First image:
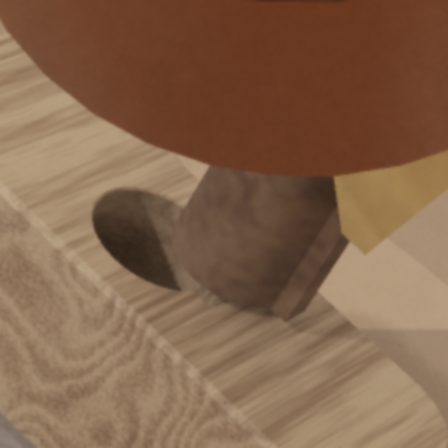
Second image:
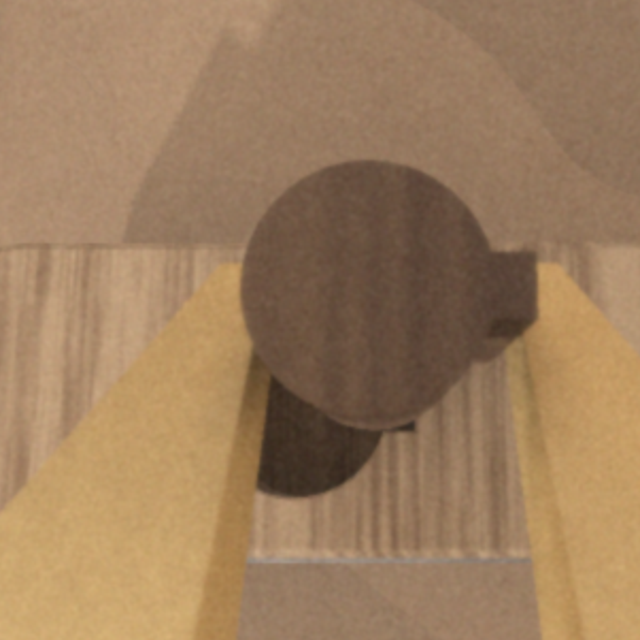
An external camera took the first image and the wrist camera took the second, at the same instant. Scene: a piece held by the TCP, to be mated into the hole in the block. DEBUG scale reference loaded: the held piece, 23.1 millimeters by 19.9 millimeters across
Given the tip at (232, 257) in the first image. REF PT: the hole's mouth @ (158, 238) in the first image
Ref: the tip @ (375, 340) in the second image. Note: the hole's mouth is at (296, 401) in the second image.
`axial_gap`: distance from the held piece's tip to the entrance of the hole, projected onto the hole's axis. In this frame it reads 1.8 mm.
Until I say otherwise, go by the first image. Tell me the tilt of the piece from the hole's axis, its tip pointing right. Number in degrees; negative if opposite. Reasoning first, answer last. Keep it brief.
Tip at (232, 257)
10 mm back along its center line: (261, 211)
If it were straight, that would be at (262, 209)
The difference has a component of 0.0 px left
At about 6.83 px/mm, that's 0.0 / 6.83 = 0.0 mm
Its tail end leans asin(0.0 / 10) = 0° that way
Answer: 0
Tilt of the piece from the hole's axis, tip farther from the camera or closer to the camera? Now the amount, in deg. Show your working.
Tip at (232, 257)
10 mm back along its center line: (261, 211)
If it were straight, that would be at (262, 209)
The difference has a component of 1.4 px closer to the camera
At about 3.8 px/mm, that's 1.4 / 3.8 = 0.4 mm
Its tail end leans asin(0.4 / 10) = 2° that way, so its tip points farther from the camera
Answer: 2° farther
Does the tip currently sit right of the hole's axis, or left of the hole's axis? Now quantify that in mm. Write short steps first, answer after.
Tip at (232, 257), hole at (158, 238)
Gap along the axis ≈ 1.8 mm
Pushed straight in, it lands at (227, 265)
Its miss has a component of 73.2 px right
Scale that way ≈ 6.74 px/mm
Offset = 73.2 / 6.74 = 10.9 mm
Answer: 10.9 mm right
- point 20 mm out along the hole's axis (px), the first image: (216, 140)
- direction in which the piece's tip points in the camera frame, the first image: [-0.44, 0.66, 0.60]
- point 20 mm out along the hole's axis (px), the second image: (279, 386)
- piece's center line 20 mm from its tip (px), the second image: (372, 322)
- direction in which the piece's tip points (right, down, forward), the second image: [0.00, 0.24, 0.97]
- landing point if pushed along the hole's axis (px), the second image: (375, 342)
